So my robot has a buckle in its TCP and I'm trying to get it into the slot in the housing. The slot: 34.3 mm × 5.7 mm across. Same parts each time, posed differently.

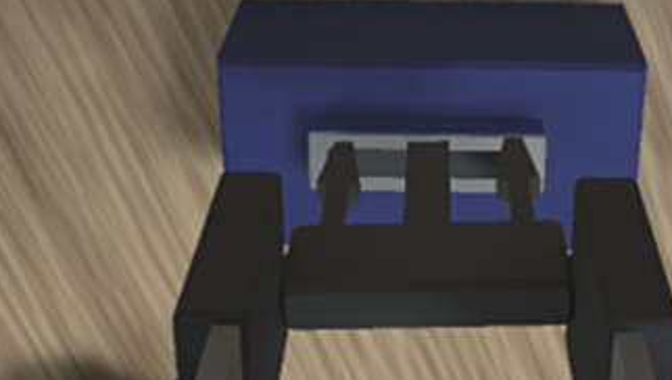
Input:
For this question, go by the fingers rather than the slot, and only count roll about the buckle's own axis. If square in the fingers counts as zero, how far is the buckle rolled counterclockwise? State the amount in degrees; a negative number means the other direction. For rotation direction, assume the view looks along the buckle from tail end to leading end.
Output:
2.6

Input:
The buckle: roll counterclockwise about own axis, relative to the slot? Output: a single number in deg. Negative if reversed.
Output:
2.6

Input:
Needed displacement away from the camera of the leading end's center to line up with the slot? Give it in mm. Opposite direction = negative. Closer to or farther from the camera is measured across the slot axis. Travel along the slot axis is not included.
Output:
9.8

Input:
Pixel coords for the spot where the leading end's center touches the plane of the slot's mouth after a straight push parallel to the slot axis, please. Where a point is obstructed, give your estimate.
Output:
(429, 112)

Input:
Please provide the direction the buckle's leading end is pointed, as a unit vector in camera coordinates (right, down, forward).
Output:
[0.02, -0.35, 0.94]

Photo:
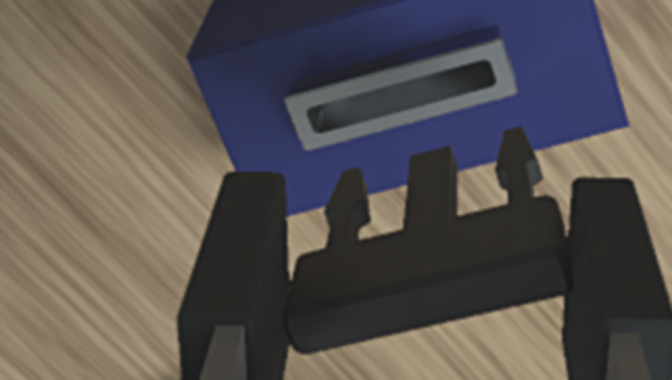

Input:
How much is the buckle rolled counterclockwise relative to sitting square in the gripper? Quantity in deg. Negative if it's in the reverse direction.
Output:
17.4

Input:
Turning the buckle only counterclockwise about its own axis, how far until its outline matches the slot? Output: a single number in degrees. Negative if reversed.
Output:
0.6

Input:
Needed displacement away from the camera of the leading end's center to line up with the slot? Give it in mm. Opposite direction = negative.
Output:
1.6

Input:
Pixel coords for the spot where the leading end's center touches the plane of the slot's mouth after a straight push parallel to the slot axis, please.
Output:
(434, 90)

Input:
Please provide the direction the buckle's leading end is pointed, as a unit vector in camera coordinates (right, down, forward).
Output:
[0.05, -0.30, 0.95]

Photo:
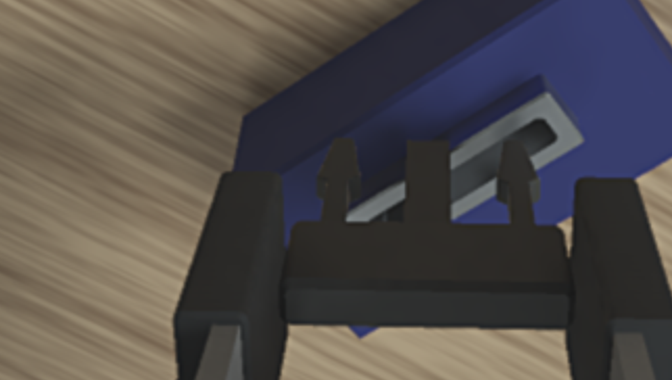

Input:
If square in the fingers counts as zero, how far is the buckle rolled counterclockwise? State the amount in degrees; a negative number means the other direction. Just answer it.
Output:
0.0

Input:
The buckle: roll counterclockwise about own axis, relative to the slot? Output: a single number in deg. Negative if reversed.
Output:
-35.6

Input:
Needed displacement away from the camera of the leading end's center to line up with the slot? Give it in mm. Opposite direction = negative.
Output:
7.4

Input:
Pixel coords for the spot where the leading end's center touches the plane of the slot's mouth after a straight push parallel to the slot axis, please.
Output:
(428, 145)

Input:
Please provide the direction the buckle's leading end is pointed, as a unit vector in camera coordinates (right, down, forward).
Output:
[0.02, -0.35, 0.94]

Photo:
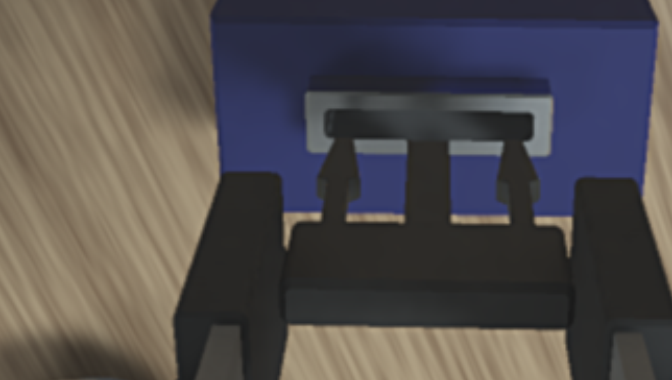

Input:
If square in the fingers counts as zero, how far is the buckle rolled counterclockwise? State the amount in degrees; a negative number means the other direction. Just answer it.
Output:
0.0

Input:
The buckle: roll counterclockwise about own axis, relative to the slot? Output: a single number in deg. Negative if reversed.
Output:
0.0

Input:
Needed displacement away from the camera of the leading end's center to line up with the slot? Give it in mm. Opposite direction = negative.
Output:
0.0

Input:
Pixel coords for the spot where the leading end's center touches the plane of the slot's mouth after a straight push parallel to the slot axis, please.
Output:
(428, 125)

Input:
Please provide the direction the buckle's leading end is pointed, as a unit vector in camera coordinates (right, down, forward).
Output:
[0.02, -0.35, 0.94]

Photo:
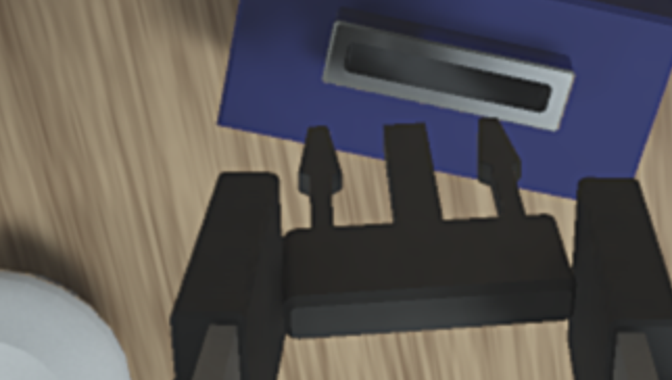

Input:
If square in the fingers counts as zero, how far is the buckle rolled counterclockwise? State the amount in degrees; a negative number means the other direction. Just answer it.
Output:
-0.4

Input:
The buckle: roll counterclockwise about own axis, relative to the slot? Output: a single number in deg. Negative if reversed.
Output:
12.5

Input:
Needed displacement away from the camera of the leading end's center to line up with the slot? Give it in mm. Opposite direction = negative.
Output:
-3.7

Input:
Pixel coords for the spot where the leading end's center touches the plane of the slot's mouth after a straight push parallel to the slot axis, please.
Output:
(405, 97)

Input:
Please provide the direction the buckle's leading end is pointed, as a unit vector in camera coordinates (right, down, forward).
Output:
[-0.10, -0.46, 0.88]

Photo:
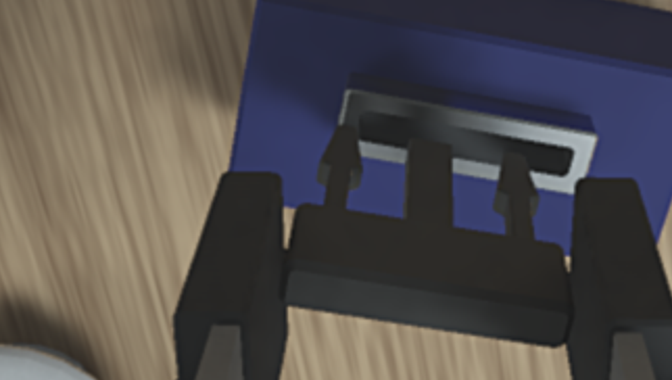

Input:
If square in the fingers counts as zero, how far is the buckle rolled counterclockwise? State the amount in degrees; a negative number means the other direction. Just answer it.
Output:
-9.6

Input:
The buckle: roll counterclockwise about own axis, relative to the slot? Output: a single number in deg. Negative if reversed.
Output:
1.6

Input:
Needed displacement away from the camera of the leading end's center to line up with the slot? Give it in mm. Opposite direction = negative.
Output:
-0.3

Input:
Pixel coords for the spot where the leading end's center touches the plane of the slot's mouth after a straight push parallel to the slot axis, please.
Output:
(428, 148)

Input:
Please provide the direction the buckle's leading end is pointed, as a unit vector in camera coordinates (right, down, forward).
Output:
[0.02, -0.35, 0.94]

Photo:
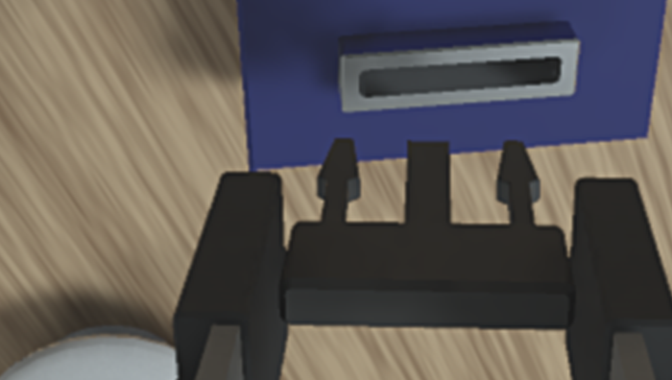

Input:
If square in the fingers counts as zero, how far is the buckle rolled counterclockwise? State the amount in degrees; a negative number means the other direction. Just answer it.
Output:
0.0

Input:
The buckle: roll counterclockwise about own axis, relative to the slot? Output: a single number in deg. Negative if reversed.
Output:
0.0

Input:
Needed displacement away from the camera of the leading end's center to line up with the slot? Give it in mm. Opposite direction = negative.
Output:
-1.3

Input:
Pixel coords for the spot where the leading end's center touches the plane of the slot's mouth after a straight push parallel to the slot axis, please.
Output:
(414, 97)

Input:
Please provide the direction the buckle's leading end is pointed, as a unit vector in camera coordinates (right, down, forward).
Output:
[0.02, -0.35, 0.94]

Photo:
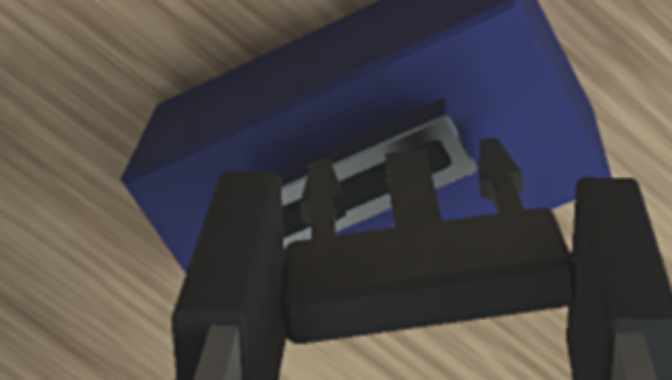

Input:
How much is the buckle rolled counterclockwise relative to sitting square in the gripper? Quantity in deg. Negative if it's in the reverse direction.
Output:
6.1

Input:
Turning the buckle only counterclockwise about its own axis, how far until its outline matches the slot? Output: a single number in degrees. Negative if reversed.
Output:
21.6

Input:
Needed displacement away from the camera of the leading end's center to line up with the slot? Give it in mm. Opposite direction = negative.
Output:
7.8

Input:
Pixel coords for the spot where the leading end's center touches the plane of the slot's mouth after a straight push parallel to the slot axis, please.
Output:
(406, 155)

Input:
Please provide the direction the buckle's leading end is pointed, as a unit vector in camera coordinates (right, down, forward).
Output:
[-0.09, -0.30, 0.95]
